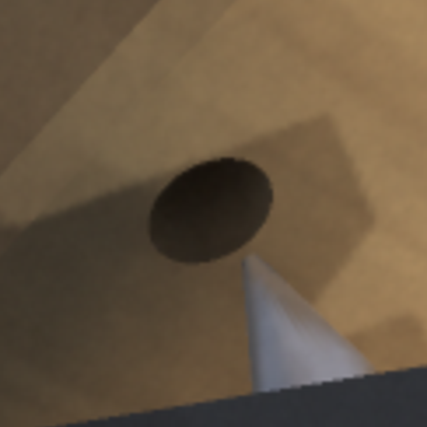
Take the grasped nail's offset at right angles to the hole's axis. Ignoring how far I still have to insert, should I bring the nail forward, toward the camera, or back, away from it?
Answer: I should bring it back.

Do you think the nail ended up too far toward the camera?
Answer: Yes

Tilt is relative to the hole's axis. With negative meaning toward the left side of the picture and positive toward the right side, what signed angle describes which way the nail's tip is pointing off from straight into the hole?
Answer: +4°

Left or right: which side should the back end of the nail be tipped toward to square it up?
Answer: Right
